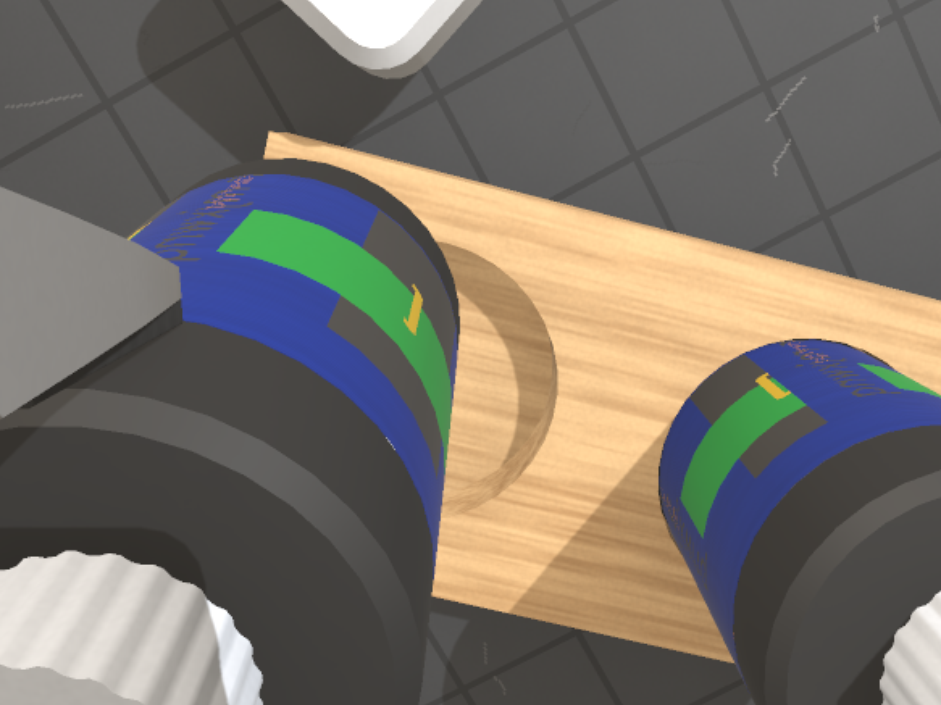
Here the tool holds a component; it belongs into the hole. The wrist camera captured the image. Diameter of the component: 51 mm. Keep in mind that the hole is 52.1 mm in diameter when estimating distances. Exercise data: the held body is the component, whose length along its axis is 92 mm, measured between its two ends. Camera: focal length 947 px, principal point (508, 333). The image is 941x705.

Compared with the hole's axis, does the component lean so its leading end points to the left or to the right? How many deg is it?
right, 1°
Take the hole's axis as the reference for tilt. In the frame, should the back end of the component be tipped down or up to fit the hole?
up
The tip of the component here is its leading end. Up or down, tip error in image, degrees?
Up 11°
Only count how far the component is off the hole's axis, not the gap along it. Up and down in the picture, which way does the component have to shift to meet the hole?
Down
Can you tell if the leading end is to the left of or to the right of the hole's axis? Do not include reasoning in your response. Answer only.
left
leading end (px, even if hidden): (300, 314)
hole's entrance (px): (412, 384)
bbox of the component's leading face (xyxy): [151, 169, 447, 442]
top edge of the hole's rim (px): (409, 238)
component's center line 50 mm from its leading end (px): (211, 482)
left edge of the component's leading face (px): (152, 314)
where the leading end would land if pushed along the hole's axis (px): (316, 298)
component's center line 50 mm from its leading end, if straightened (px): (212, 397)
